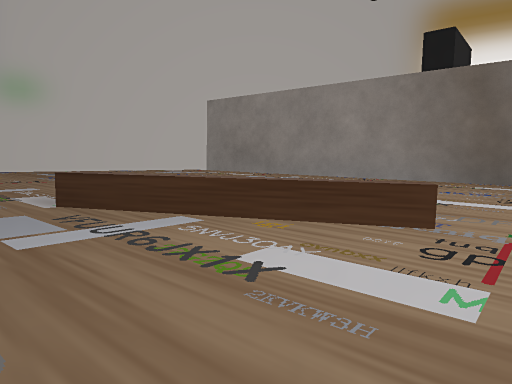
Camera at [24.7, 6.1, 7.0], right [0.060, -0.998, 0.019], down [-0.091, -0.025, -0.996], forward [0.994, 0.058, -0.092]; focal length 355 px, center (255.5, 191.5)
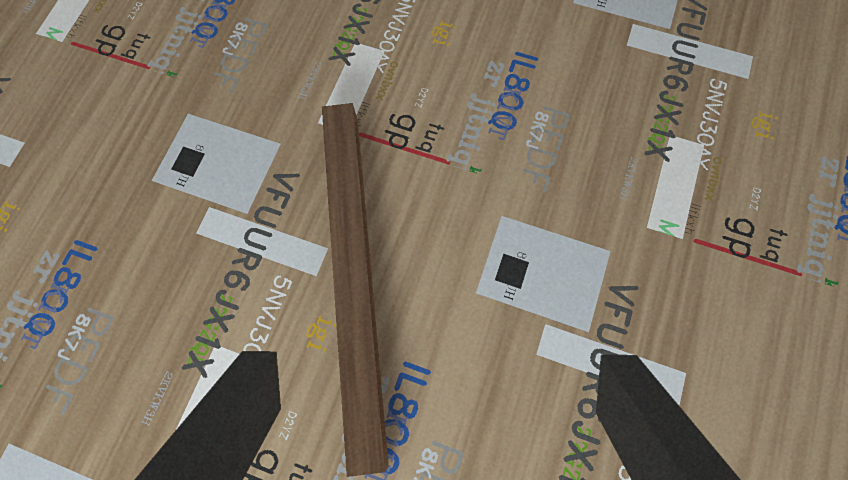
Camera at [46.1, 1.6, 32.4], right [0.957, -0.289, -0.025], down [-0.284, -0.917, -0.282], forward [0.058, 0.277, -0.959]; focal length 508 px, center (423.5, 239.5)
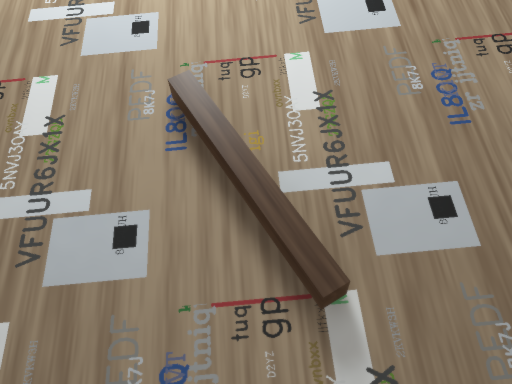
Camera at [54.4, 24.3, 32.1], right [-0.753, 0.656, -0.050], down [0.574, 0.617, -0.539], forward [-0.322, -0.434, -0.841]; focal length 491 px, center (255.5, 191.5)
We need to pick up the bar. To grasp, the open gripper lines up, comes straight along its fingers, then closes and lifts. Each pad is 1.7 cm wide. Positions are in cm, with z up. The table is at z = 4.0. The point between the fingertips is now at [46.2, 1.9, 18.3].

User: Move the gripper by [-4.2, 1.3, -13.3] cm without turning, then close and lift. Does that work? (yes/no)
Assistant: yes

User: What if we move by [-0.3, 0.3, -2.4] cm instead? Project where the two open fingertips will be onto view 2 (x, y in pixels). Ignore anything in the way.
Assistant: [292, 372] and [561, 375]

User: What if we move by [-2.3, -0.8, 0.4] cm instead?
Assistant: [194, 434] and [525, 439]

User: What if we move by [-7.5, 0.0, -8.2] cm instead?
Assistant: [163, 435] and [365, 438]
